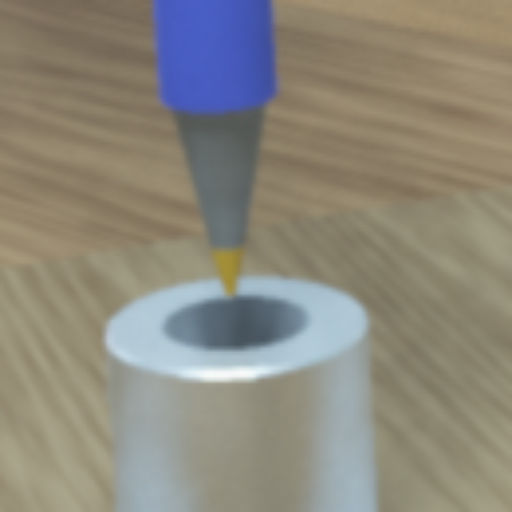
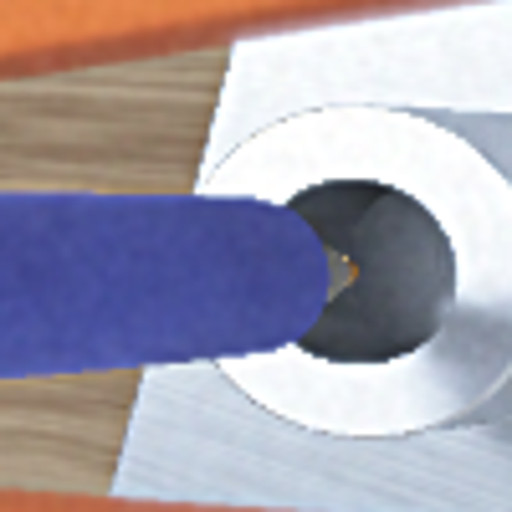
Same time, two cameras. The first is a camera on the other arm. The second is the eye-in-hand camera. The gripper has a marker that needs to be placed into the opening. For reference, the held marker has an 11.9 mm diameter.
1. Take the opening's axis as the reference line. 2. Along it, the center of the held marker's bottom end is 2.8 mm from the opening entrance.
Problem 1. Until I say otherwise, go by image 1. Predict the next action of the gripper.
It's lined up and straight, so slide it straight in.

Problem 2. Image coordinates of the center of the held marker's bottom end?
x=230, y=293

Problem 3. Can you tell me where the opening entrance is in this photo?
x=236, y=322

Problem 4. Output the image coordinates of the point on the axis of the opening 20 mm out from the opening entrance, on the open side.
x=225, y=132

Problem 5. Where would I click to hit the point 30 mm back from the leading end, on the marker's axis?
x=213, y=7

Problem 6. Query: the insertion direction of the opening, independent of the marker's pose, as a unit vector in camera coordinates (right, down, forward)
[0.05, 0.99, 0.15]

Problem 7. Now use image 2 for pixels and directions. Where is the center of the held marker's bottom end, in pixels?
x=351, y=271

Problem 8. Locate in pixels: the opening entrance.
x=352, y=271

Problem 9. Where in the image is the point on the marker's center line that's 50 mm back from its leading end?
x=62, y=282

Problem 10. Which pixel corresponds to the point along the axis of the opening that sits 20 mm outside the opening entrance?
x=250, y=276

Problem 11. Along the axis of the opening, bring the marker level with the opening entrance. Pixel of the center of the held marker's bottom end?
x=364, y=270

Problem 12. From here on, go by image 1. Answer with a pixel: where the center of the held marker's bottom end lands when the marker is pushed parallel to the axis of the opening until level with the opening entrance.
x=232, y=319

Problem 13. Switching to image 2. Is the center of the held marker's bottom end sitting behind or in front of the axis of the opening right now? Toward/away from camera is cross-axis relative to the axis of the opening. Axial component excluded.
In front

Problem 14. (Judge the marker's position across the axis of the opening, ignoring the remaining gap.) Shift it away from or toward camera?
Away
